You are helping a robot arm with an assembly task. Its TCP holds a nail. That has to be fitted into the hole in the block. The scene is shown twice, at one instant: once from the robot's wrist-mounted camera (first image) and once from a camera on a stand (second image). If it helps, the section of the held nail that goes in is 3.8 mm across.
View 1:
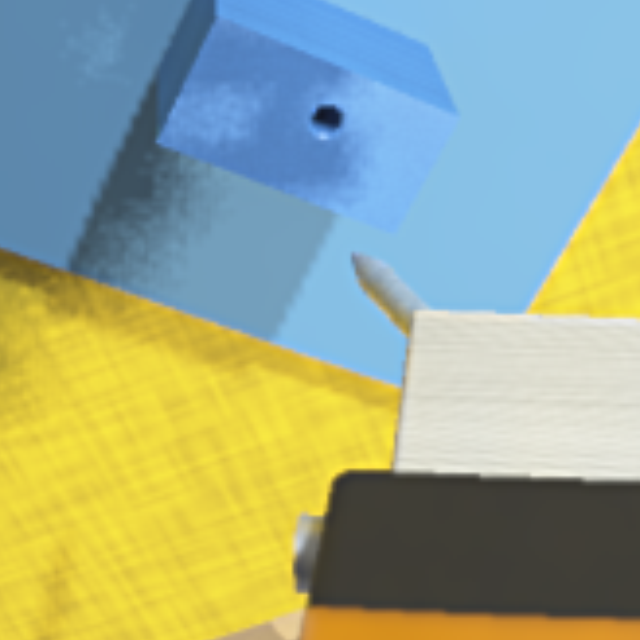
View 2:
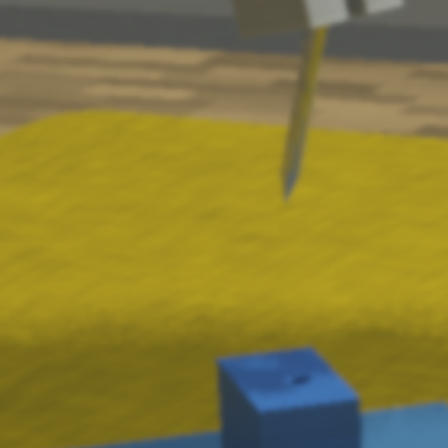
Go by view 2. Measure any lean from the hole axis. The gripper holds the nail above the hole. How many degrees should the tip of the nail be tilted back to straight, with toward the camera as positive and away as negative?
+12.1°
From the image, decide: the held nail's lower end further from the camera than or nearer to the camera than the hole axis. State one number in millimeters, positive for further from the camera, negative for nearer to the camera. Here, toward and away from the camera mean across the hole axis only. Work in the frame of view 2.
+0.1
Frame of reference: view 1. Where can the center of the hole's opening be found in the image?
(326, 121)
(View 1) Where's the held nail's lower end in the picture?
(352, 253)
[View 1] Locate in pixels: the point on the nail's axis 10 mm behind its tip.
(390, 294)
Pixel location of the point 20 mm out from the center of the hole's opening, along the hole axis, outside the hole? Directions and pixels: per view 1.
(343, 188)
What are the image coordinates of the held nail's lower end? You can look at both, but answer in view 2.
(285, 201)
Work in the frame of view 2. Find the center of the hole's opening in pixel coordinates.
(298, 379)
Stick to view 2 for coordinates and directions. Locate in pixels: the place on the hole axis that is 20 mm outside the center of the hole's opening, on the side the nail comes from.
(293, 278)
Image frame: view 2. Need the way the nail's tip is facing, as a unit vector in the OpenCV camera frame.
[-0.15, 0.86, 0.48]
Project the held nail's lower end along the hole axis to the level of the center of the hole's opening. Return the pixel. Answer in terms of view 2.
(294, 379)
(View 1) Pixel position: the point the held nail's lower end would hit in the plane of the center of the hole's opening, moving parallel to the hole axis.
(322, 125)
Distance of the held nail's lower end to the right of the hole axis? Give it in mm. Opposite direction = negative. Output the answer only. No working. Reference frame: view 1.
-0.7
